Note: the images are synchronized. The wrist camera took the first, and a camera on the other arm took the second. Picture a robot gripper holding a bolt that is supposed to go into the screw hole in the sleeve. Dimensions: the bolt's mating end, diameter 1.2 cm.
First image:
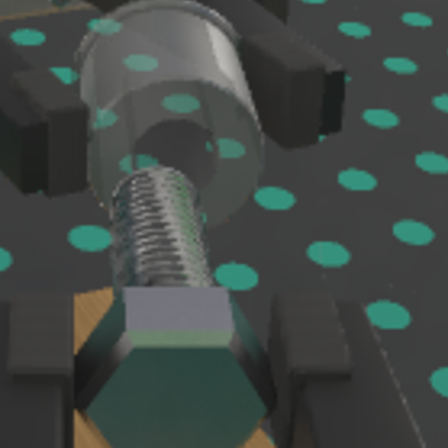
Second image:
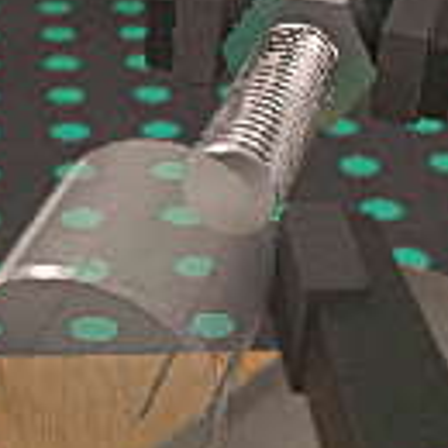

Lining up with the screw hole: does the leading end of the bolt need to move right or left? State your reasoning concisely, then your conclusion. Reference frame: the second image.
Tip at (229,192), screw hole at (164,242)
Gap along the axis ≈ 12.4 mm
Pushed straight in, it lands at (199,250)
Its miss has a component of 34.7 px right
Scale that way ≈ 9.48 px/mm
Offset = 34.7 / 9.48 = 3.7 mm
So: left
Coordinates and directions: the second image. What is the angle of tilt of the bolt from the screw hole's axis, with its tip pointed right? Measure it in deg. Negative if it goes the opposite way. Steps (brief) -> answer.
Tip at (229,192)
30 mm back along its center line: (290,76)
If it were straight, that would be at (286,76)
The difference has a component of 3.9 px right
At about 7.69 px/mm, that's 3.9 / 7.69 = 0.5 mm
Its tail end leans asin(0.5 / 30) = 1° that way, so its tip points left
So: -1
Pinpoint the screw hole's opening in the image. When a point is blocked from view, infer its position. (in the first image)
(175,159)
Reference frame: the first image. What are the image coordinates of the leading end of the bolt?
(154,204)
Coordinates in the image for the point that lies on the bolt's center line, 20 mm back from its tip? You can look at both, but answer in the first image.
(163,287)
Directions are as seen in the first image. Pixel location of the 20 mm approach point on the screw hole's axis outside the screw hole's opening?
(189,232)
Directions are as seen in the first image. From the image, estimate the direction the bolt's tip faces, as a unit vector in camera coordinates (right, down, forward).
[-0.01, -0.43, 0.90]
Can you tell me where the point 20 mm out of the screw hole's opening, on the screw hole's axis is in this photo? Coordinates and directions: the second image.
(213,152)
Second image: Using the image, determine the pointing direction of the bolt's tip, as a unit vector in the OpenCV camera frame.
[-0.39, 0.40, -0.83]
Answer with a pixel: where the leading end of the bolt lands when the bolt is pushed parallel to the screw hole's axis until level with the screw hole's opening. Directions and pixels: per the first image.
(147,160)
